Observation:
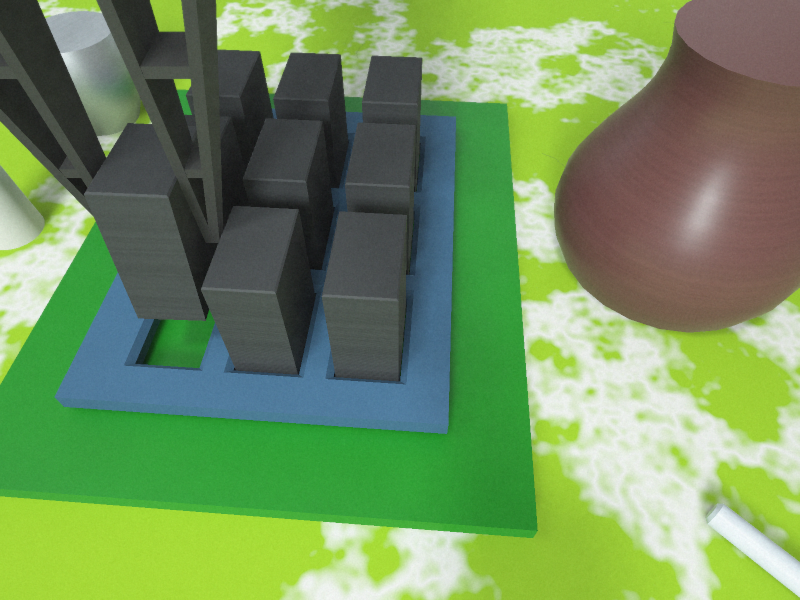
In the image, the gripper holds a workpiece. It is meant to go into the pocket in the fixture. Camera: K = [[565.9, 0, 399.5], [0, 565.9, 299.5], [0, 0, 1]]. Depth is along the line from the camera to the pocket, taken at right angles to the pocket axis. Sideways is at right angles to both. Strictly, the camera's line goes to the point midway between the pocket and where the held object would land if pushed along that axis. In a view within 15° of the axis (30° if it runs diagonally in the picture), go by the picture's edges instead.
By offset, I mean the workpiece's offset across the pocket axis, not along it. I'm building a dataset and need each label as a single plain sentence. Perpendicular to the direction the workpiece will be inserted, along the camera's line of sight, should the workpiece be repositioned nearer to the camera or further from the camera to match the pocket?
It should be repositioned nearer to the camera.
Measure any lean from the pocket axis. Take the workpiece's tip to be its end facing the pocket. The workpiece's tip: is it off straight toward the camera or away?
Toward, by 2°.
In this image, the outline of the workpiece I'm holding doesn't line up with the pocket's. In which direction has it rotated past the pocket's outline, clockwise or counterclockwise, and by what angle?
Counterclockwise, 4°.
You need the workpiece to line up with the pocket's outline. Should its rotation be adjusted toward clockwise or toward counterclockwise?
It should be adjusted toward clockwise.
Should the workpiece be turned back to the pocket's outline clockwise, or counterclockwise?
clockwise
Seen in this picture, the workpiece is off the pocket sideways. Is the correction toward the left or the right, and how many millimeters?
Toward the left, 6 mm
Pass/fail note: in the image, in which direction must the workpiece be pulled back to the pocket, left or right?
Left
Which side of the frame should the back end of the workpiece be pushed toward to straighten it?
Left
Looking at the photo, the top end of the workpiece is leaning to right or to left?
right
